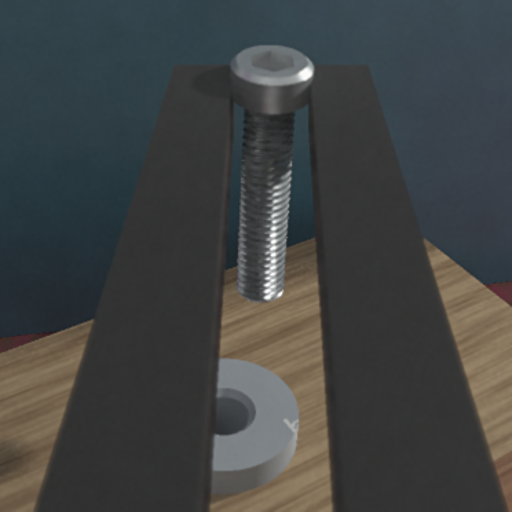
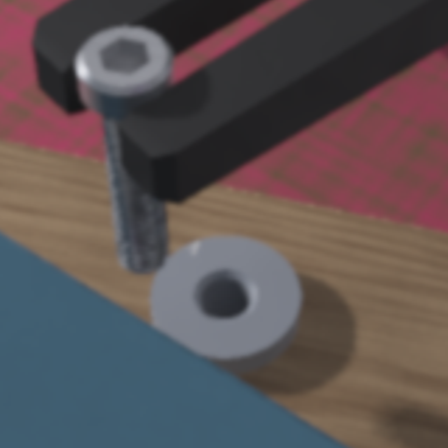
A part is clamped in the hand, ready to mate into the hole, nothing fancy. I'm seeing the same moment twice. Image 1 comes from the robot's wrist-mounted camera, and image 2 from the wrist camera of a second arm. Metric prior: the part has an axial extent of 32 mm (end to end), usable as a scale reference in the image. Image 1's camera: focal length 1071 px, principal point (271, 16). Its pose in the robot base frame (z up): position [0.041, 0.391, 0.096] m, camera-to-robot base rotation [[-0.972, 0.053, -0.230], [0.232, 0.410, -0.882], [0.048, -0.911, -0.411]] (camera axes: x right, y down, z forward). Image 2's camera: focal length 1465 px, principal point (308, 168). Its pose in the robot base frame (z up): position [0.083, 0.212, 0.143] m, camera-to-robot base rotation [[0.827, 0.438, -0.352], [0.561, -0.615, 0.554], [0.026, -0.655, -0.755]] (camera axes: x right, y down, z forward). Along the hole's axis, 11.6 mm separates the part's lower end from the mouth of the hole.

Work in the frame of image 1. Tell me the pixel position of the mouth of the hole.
(223, 411)
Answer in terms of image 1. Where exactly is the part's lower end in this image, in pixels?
(259, 288)
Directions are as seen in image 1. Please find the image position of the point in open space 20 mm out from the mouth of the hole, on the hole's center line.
(229, 276)
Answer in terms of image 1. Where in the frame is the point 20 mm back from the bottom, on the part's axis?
(267, 149)
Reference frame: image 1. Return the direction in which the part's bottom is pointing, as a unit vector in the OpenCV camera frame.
[-0.05, 0.91, 0.41]
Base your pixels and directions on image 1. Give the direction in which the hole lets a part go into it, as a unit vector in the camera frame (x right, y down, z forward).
[-0.05, 0.91, 0.41]
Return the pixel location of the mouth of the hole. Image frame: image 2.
(225, 294)
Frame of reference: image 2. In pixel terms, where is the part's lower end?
(143, 255)
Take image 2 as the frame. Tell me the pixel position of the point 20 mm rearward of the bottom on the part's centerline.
(132, 136)
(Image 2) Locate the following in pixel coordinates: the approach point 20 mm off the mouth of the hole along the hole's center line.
(222, 187)
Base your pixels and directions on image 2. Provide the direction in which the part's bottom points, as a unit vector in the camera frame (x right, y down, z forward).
[-0.03, 0.66, 0.75]
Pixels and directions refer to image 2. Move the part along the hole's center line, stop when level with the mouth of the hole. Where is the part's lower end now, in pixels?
(149, 314)
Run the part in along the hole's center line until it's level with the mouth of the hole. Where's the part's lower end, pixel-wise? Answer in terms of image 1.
(256, 361)
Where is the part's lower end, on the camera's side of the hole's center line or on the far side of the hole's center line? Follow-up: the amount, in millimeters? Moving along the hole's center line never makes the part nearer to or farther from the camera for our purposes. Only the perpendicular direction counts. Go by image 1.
8.7 mm to the far side
